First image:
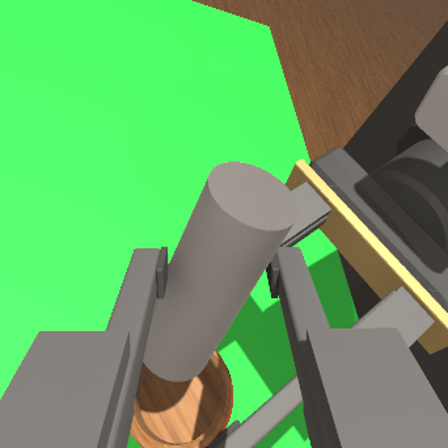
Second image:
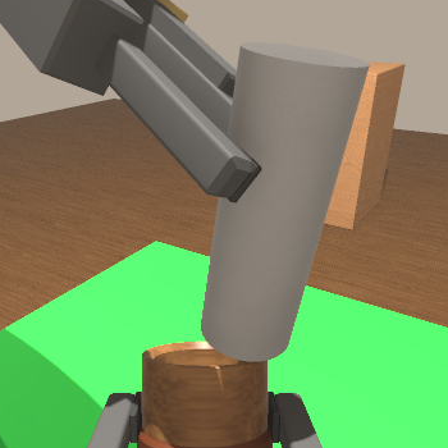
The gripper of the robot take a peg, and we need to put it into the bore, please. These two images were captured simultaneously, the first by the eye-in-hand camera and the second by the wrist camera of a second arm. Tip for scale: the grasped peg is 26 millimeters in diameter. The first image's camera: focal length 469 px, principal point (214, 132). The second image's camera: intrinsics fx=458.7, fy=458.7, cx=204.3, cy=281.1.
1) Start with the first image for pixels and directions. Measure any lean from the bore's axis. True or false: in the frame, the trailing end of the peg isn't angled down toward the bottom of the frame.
True

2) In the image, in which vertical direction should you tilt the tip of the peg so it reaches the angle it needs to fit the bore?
Up

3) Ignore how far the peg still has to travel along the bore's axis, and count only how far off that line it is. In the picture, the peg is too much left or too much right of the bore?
Too much left

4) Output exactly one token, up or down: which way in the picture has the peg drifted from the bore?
up

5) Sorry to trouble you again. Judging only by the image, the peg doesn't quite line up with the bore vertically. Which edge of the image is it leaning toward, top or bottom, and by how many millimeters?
Top, 13.8 mm

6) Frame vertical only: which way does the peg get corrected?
Toward the bottom

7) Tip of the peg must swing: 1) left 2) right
2

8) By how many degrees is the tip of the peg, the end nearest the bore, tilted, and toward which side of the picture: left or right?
20° to the left
